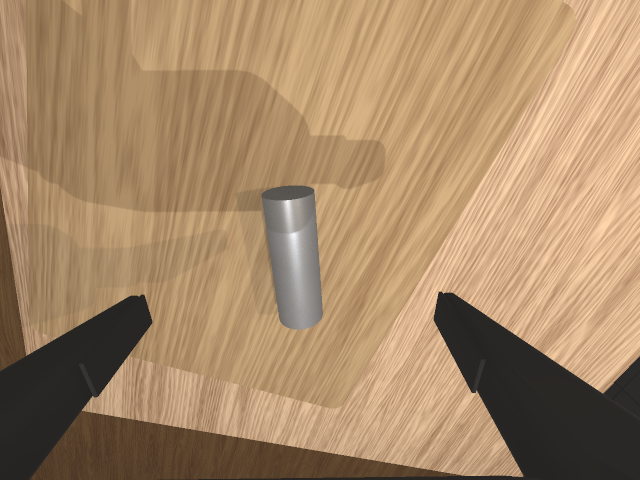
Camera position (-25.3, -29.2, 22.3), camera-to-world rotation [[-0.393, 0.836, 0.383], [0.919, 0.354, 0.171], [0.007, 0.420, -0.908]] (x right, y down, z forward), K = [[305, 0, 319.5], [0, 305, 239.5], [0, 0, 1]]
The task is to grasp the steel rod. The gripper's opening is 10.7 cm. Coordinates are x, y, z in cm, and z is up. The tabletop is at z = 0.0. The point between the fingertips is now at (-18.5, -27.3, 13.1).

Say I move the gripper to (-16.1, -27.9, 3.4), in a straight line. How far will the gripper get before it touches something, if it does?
All the way
